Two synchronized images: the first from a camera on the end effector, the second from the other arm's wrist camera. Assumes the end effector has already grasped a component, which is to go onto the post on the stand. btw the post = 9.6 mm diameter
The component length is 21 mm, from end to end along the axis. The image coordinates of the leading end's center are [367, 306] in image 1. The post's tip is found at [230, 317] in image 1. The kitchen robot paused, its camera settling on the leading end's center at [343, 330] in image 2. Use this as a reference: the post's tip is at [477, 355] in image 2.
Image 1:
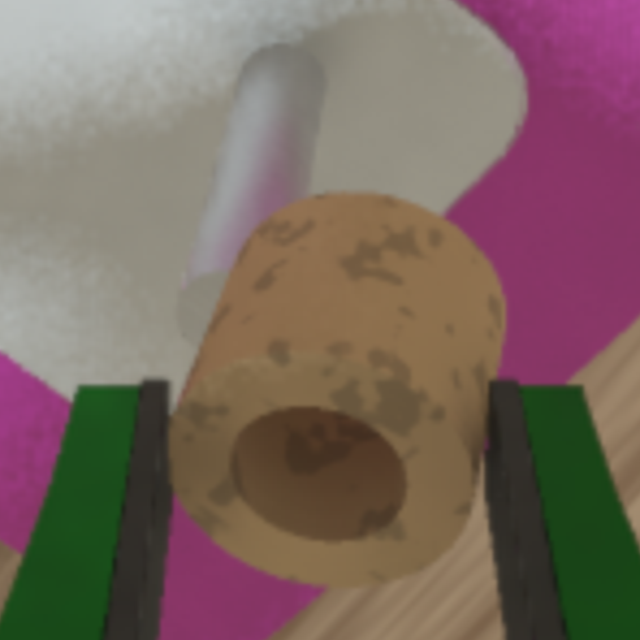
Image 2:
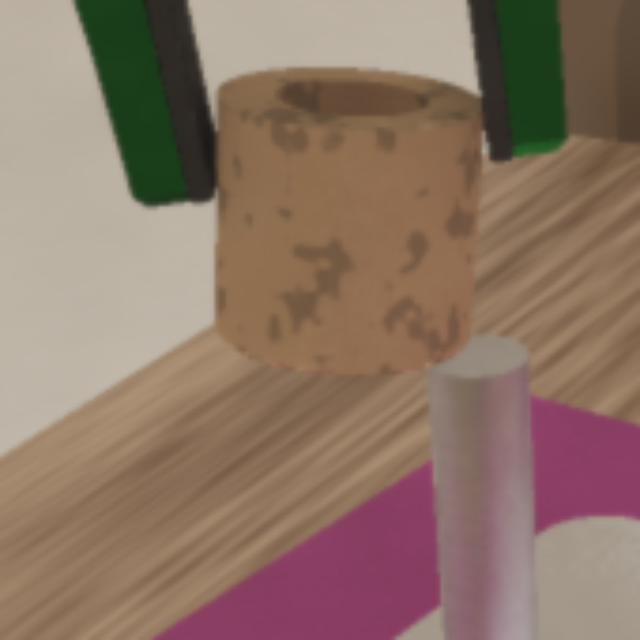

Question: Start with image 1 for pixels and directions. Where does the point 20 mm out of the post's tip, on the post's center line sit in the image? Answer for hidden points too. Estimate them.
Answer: [199, 457]

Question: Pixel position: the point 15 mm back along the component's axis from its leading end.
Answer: [333, 423]

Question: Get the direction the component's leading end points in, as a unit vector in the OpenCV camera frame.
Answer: [0.19, -0.42, 0.88]

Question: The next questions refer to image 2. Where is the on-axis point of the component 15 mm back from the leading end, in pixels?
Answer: [349, 167]

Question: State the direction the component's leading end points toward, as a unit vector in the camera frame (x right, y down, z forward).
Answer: [-0.07, 0.90, 0.42]

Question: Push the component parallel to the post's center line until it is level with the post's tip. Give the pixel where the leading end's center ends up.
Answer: [348, 388]

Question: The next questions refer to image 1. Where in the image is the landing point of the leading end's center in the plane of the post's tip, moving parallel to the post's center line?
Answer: [370, 269]

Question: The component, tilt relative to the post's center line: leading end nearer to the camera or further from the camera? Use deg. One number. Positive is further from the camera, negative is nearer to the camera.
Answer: -5

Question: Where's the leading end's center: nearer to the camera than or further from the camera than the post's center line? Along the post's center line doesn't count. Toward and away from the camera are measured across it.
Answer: Nearer

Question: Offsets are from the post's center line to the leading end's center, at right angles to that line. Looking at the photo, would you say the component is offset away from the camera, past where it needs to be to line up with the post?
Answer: No

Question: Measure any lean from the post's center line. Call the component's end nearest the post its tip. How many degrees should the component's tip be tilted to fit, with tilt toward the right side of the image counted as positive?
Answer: -6°

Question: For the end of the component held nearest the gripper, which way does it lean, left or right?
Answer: left

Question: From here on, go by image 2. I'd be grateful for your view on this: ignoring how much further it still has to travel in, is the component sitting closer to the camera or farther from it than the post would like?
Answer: closer
